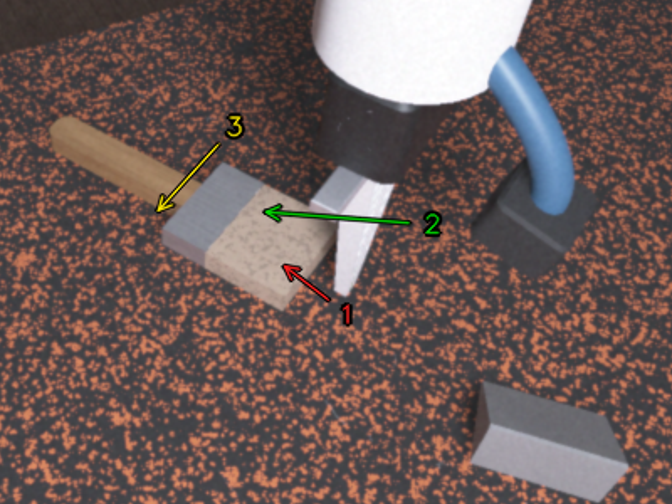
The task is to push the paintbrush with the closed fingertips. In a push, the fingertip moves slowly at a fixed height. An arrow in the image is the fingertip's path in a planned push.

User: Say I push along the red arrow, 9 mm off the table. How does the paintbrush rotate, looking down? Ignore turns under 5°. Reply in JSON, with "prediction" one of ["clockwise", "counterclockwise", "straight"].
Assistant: {"prediction": "straight"}
